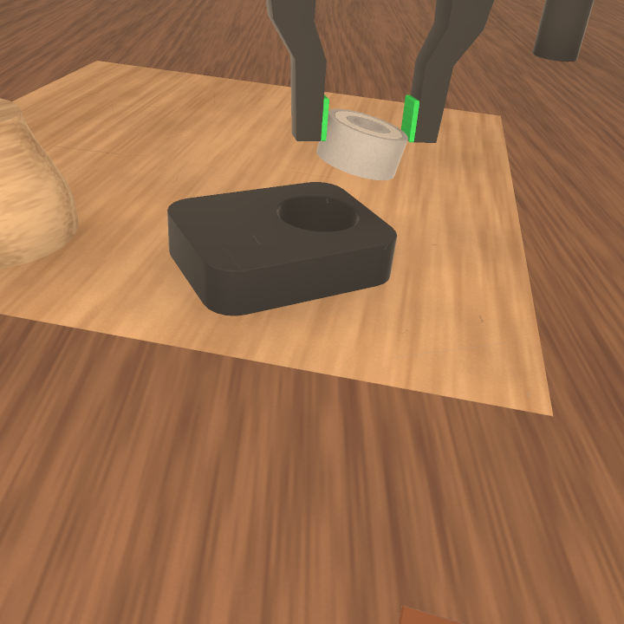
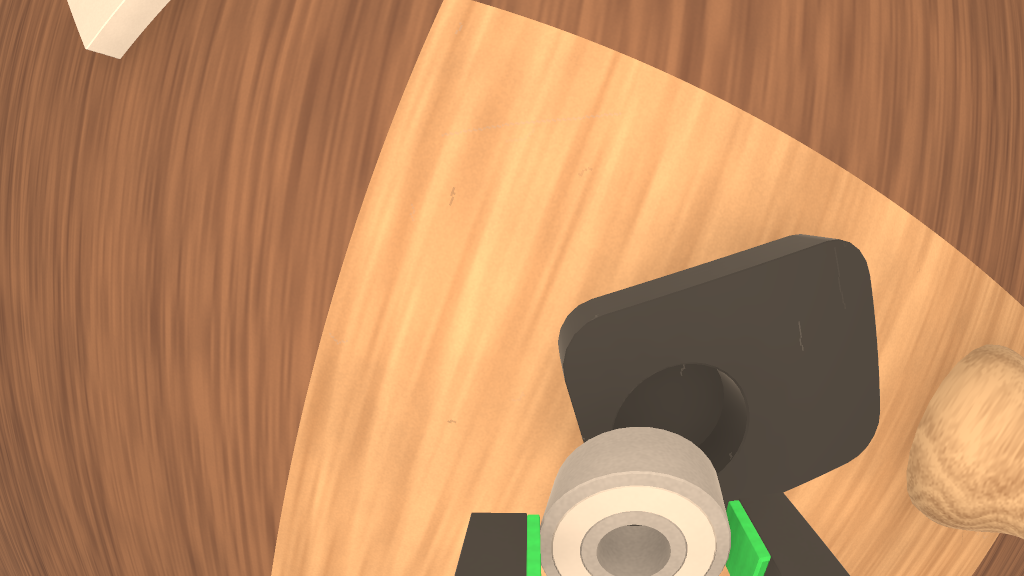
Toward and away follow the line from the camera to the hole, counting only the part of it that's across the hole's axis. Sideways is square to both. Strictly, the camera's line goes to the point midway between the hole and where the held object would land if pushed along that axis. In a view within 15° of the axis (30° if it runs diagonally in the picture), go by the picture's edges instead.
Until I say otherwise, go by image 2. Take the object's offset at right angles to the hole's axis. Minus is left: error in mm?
-15 mm
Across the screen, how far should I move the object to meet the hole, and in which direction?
15 mm to the right
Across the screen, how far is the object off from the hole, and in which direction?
15 mm to the left
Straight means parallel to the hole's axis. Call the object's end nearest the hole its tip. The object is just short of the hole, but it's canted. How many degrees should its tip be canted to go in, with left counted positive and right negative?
+11°
